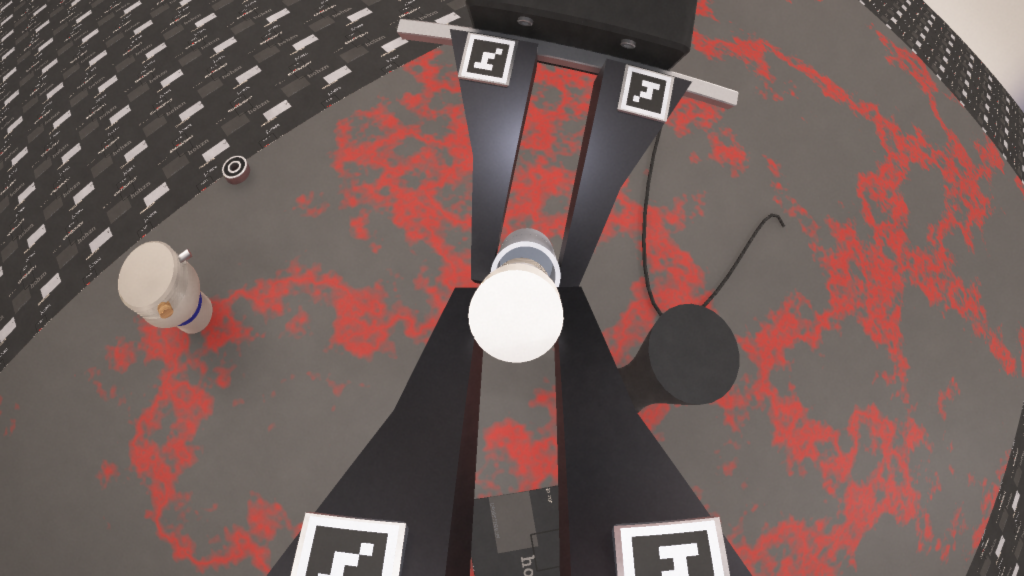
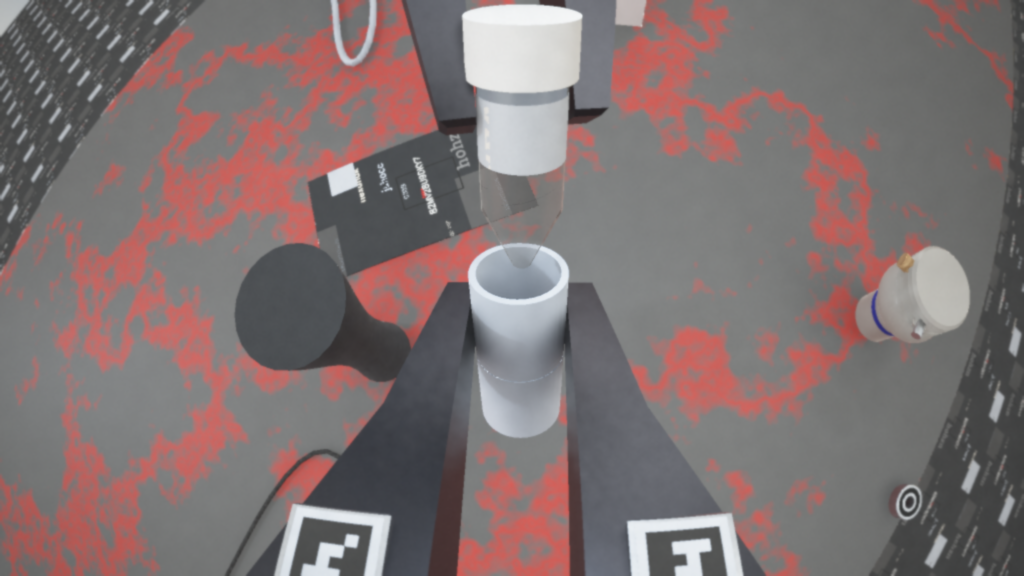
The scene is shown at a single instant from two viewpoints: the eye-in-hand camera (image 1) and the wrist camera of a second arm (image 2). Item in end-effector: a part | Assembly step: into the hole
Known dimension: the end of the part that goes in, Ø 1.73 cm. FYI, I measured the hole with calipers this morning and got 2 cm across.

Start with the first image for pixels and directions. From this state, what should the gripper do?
It's lined up and straight, so slide it straight in.
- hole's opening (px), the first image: (525, 276)
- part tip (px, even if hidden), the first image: (522, 278)
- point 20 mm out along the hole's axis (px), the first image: (524, 288)
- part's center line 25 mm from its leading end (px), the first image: (520, 292)
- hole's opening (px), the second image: (518, 271)
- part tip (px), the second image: (521, 262)
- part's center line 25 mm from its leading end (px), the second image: (522, 165)
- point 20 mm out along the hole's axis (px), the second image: (516, 195)
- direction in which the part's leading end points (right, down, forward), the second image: [0.01, 0.75, 0.66]
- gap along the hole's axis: 2.1 mm
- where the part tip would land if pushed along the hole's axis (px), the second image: (521, 269)
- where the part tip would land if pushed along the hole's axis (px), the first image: (522, 277)

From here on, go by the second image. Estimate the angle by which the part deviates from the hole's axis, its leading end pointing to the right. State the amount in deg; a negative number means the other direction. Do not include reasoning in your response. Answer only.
-1

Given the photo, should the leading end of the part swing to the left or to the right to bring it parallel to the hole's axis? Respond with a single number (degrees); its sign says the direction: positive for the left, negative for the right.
-1
